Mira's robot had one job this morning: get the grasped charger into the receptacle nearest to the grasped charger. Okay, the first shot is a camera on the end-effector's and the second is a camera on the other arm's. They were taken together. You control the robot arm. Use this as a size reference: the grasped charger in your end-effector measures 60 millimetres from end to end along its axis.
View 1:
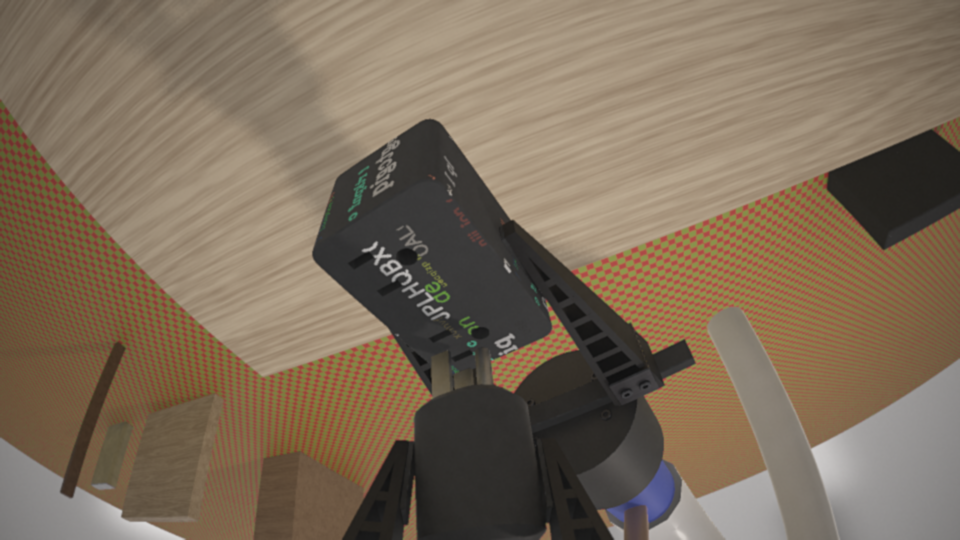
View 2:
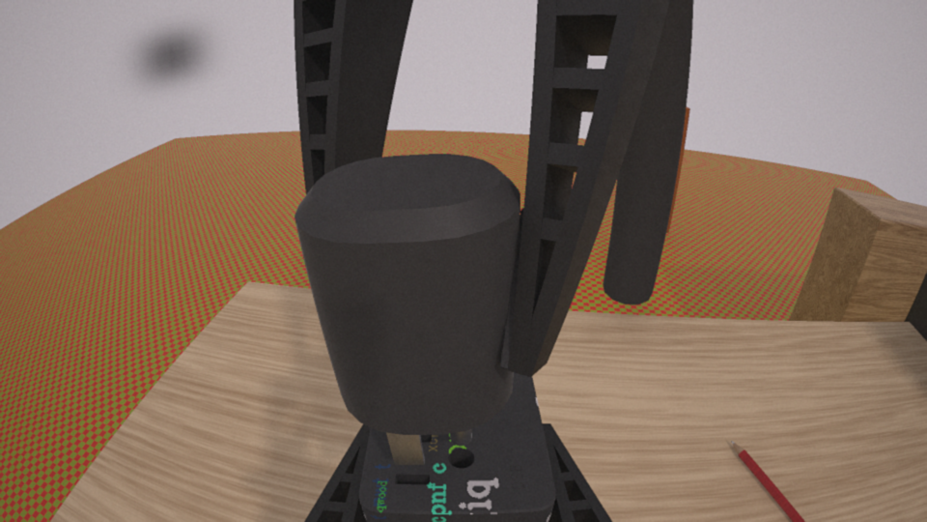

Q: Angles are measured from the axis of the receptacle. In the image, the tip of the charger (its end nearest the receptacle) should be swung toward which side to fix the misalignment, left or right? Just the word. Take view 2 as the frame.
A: left
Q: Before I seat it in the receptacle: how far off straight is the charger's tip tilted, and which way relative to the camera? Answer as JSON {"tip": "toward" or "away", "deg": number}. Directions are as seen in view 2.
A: {"tip": "away", "deg": 4}
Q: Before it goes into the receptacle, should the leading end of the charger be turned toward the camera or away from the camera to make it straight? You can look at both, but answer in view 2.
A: toward
